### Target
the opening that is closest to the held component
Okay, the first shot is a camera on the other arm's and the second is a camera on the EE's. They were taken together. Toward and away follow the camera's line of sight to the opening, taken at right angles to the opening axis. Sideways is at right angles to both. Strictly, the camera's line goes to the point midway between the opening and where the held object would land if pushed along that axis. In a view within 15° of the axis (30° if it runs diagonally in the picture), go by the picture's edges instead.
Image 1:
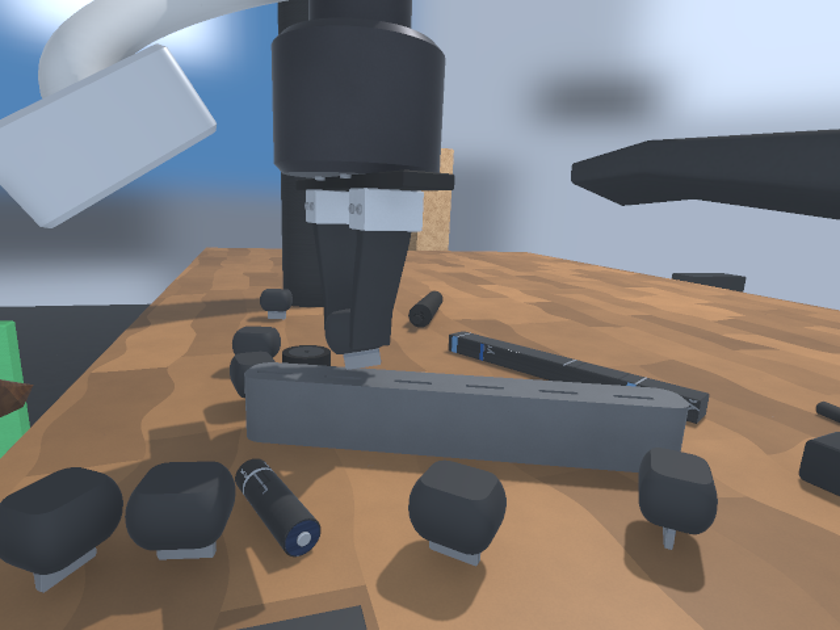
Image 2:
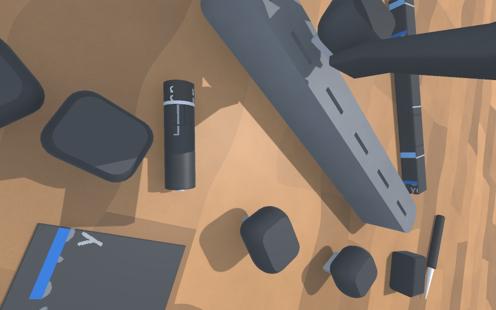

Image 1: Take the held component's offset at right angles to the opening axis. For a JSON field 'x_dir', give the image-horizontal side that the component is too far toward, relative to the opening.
right
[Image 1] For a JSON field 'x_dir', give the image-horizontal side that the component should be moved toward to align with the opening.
left
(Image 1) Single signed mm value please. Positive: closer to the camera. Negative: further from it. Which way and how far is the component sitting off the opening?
-5.8
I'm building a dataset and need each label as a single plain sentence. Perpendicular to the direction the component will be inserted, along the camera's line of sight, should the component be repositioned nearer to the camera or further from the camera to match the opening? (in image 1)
It should be repositioned nearer to the camera.
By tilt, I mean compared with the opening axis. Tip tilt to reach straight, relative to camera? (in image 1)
6° away from the camera.
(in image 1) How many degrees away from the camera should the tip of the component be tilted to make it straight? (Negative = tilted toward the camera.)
6°
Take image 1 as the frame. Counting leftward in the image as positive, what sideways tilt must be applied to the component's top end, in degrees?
-11°
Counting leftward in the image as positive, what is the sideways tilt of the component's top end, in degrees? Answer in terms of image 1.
11°
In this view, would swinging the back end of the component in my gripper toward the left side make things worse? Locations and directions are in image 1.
Yes
